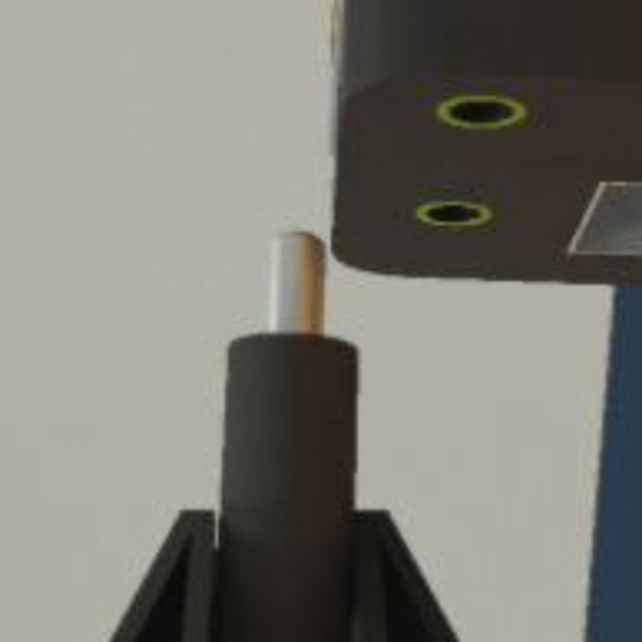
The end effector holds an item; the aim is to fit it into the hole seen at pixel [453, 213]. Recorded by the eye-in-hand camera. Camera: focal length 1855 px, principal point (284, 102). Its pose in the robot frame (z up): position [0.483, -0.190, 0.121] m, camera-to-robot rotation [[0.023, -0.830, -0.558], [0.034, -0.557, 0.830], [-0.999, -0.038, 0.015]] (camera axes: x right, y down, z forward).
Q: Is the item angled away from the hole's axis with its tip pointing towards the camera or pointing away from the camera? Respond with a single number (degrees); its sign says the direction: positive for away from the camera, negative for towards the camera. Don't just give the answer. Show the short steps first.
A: If it were straight, the item would be seen about 73° from end-on
It's seen about 72° from end-on
Its back end leans 73 - 72 = 1° towards the camera, so its tip points away from the camera
So: 1

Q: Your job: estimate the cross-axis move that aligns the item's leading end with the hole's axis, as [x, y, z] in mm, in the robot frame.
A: [-14.2, 9.8, -16.2]

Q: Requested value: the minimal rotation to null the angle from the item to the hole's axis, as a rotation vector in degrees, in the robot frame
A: [0, 0, -1]

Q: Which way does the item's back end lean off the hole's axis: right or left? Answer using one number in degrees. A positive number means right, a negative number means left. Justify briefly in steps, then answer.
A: Tip at (297, 237)
30 mm back along its center line: (285, 557)
If it were straight, that would be at (284, 558)
The difference has a component of 1.6 px right
At about 11.21 px/mm, that's 1.6 / 11.21 = 0.1 mm
Its back end leans asin(0.1 / 30) = 0° that way
So: 0

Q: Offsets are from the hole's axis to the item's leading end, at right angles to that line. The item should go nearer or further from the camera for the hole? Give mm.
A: Further, 17.9 mm.

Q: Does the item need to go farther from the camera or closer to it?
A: Farther from the camera, by 17.9 mm.

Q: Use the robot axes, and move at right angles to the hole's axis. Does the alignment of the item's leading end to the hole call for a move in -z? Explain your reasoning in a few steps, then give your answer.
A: Move right ≈ 15.5 mm, along [0.03, -0.02, -1.00]
Move away from the camera ≈ 17.9 mm, along [-0.82, 0.57, -0.04]
z: 15.5 × -1.0 + 17.9 × -0.04 = -16.2 mm
So: Yes

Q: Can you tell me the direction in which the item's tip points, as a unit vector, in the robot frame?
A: [0.55, 0.83, 0.00]

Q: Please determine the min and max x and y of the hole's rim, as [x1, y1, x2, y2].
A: [425, 204, 481, 222]

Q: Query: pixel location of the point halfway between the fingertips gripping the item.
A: (284, 571)

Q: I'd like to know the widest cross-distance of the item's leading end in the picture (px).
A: 40 px

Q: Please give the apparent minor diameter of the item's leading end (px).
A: 13 px

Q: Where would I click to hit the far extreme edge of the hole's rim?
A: (452, 222)

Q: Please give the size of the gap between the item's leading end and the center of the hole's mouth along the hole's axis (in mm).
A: 8.6 mm

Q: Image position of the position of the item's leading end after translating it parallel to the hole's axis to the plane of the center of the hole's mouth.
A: (300, 151)

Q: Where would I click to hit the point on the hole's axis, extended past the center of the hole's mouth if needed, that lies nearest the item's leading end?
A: (452, 293)
